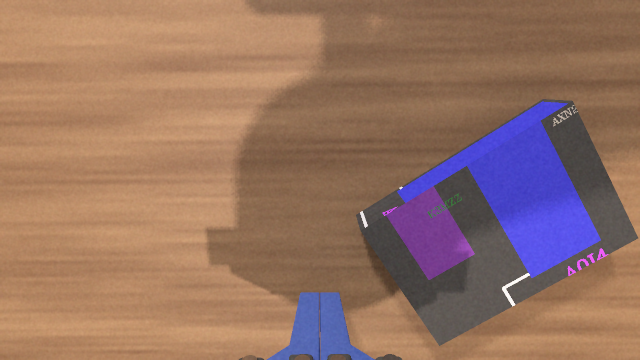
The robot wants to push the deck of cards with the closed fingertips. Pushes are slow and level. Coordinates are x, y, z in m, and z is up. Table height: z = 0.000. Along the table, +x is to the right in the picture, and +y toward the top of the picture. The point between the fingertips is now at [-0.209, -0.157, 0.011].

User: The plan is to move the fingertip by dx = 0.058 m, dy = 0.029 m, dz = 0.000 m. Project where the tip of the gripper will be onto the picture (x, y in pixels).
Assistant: [474, 238]

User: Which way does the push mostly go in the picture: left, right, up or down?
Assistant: right

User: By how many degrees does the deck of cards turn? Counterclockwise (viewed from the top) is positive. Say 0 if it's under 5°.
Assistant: 0
